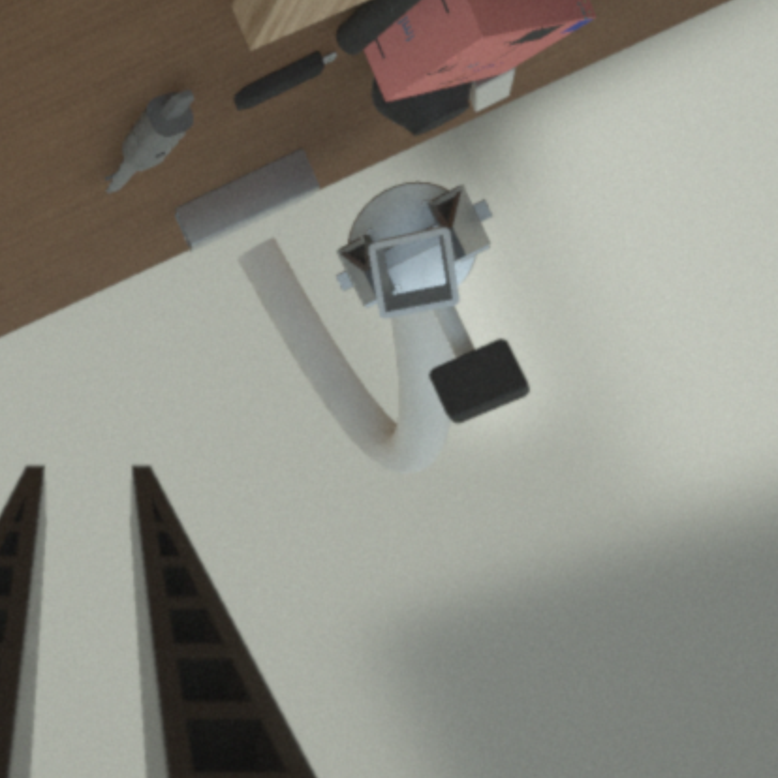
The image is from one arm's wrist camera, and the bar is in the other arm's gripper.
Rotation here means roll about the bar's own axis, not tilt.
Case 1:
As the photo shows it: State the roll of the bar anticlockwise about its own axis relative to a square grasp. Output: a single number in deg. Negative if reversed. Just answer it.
-16
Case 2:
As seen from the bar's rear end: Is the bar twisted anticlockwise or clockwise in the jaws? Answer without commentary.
anticlockwise
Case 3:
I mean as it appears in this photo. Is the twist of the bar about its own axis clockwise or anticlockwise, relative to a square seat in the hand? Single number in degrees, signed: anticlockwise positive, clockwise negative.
-16
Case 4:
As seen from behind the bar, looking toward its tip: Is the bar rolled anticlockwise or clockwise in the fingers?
anticlockwise
